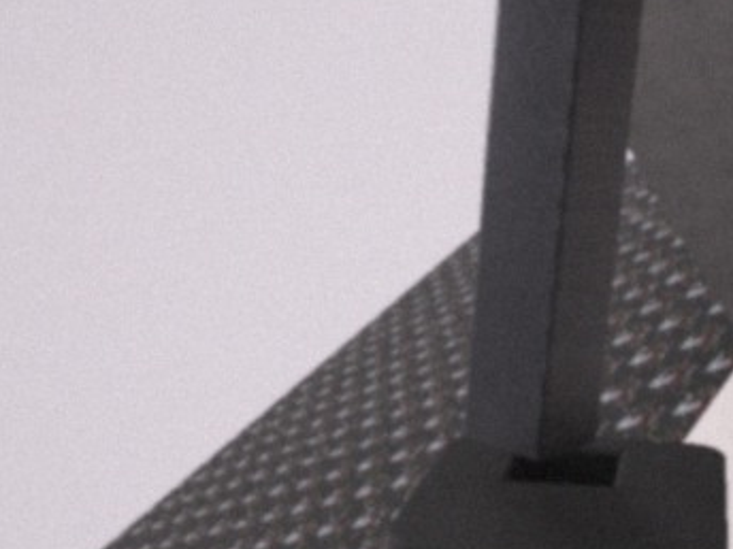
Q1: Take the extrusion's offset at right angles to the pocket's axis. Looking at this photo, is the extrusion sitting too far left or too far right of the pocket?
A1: It's sitting too far left.
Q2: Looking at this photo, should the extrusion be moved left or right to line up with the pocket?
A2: It should be moved right.
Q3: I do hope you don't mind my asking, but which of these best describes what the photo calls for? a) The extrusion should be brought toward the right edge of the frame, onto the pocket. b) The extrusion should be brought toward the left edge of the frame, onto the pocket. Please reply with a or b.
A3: a
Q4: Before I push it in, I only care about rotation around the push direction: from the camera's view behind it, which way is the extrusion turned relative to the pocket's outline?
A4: Clockwise
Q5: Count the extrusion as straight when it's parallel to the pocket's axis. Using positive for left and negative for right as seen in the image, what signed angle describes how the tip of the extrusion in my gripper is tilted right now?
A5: 5°
